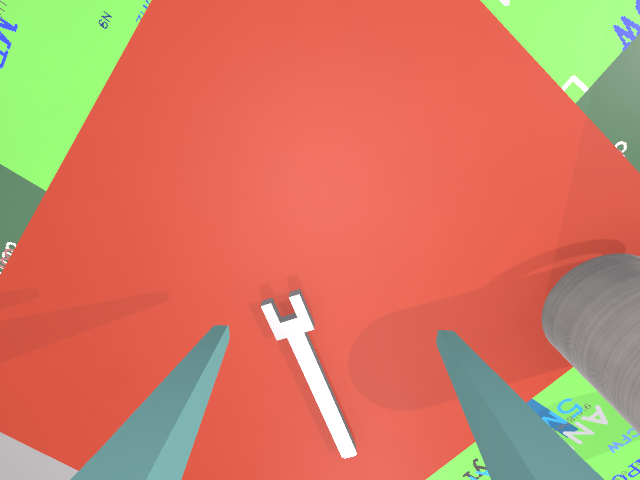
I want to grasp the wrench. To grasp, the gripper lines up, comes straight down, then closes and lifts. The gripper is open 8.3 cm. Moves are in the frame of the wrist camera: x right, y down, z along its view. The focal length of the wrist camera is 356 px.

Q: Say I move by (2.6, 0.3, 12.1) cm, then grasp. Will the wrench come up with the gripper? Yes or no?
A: No

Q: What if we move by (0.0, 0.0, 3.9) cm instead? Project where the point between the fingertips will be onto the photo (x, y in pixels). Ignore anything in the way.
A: (330, 312)

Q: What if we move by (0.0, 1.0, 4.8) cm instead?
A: (329, 328)

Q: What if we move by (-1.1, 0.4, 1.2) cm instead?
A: (306, 335)

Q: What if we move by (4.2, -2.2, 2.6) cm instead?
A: (419, 271)
